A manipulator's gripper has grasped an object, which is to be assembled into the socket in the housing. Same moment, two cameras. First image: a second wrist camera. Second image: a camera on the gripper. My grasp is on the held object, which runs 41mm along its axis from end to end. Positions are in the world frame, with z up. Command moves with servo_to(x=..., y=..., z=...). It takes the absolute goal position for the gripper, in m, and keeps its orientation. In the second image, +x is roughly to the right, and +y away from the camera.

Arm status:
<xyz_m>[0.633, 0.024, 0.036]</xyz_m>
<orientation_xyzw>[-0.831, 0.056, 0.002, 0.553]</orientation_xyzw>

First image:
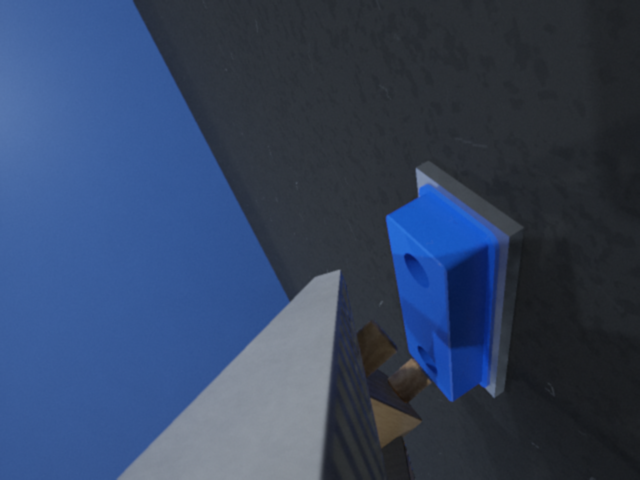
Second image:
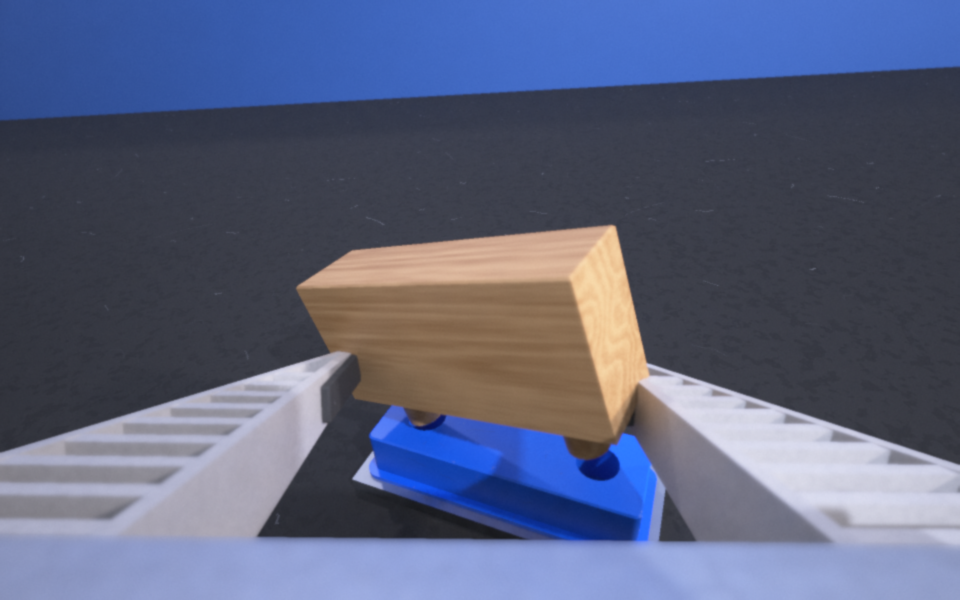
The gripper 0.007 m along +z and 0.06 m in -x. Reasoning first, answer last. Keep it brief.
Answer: Now at [0.633, 0.024, 0.036]
Move by [-0.060, 0.000, 0.007]
x: 0.633 - 0.060 = 0.573
y: 0.024 + 0.000 = 0.024
z: 0.036 + 0.007 = 0.043
Answer: servo_to(x=0.573, y=0.024, z=0.043)
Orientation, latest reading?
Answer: [-0.831, 0.056, 0.002, 0.553]
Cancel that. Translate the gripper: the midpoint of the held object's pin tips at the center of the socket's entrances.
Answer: servo_to(x=0.635, y=0.030, z=0.027)
